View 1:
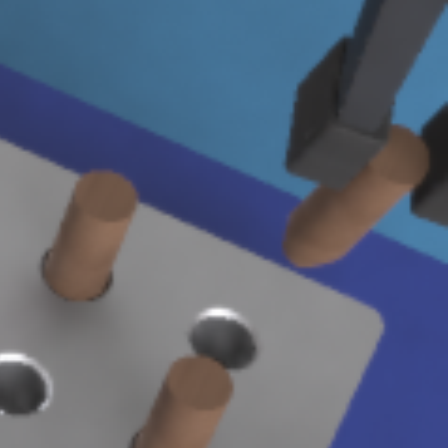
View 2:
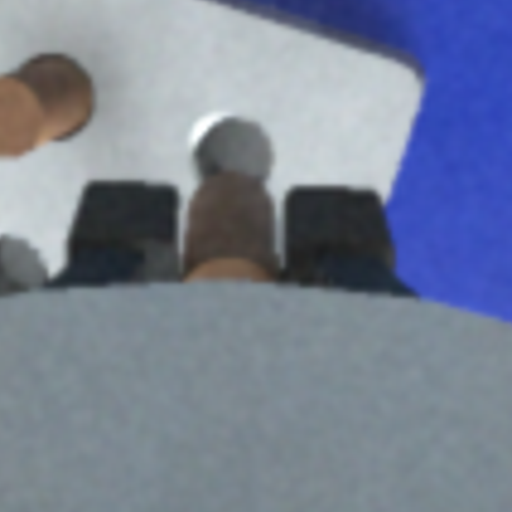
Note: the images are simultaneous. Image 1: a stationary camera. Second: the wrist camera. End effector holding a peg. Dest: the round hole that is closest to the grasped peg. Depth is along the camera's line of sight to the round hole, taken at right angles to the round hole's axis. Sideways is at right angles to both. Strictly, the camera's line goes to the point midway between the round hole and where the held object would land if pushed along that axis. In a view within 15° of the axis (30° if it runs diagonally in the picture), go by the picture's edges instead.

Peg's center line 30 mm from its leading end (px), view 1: (386, 165)
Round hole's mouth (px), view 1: (224, 339)
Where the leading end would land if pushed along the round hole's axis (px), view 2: (267, 159)
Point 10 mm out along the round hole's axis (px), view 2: (217, 169)
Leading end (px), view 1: (301, 249)
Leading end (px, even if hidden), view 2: (231, 197)
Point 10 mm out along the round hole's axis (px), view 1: (240, 305)
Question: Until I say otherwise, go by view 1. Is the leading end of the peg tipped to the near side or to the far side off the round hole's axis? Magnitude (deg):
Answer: Far side, 5 degrees
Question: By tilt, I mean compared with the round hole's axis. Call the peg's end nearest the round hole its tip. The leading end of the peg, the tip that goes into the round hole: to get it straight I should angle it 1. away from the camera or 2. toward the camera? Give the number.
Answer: 2
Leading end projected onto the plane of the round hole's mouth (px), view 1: (254, 347)
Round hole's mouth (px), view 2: (230, 156)
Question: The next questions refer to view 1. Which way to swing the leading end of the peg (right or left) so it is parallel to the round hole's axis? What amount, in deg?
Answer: Right, 11 degrees
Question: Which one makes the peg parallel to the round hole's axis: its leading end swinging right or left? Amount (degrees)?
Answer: Right, 11 degrees
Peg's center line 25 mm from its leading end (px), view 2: (230, 274)
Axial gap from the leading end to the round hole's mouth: 27.9 mm
